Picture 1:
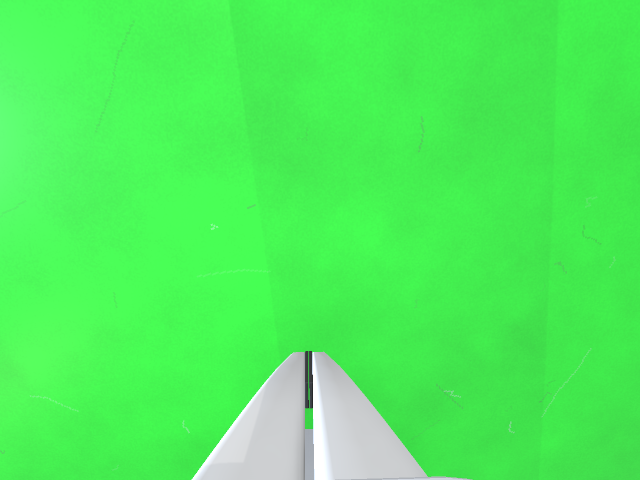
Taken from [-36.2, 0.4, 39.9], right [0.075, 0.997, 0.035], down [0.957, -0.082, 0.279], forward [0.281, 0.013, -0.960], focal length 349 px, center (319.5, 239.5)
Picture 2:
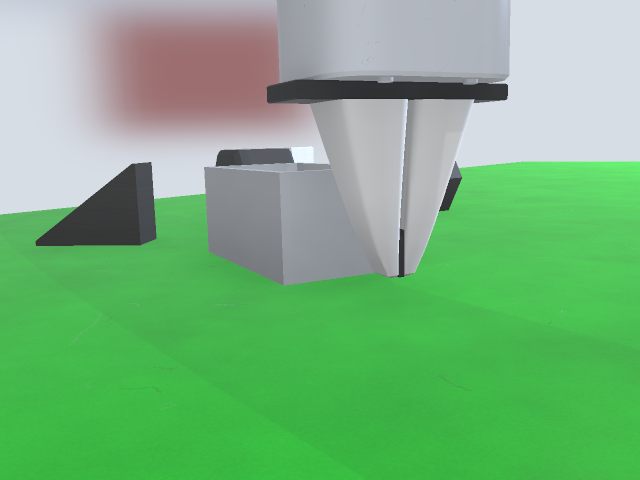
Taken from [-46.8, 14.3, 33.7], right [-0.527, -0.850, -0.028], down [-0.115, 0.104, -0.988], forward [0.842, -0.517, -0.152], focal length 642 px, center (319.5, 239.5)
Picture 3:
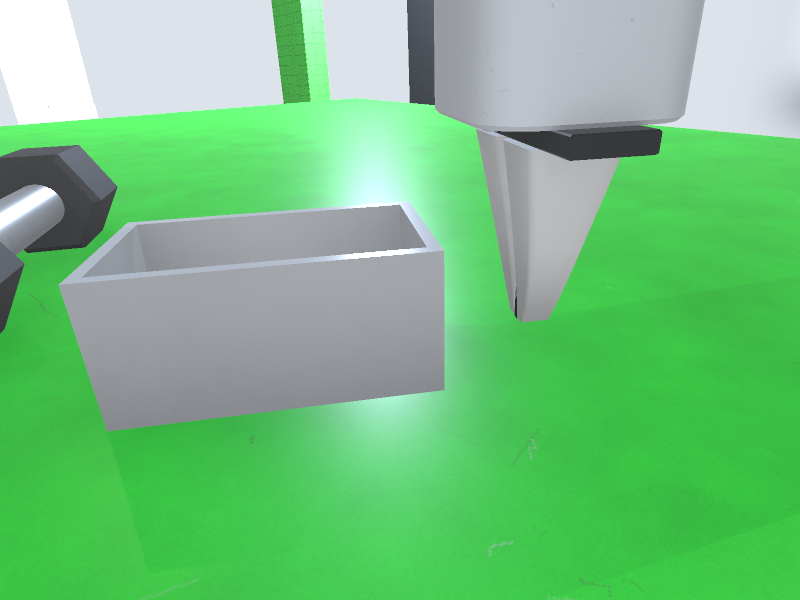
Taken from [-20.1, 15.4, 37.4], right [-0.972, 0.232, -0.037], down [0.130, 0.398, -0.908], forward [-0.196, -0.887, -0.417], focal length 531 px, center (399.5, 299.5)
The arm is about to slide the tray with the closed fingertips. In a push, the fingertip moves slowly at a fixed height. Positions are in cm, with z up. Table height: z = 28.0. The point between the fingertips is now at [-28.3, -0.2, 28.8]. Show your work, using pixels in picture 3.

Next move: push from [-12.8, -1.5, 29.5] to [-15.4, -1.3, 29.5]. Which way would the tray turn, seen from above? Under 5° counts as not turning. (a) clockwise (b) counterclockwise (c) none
Center of mass: [278, 313]
Path: [60, 345] to [148, 336]
The line of the push goes through the center of mass.
That leaves almost no lever to turn it.
Answer: c
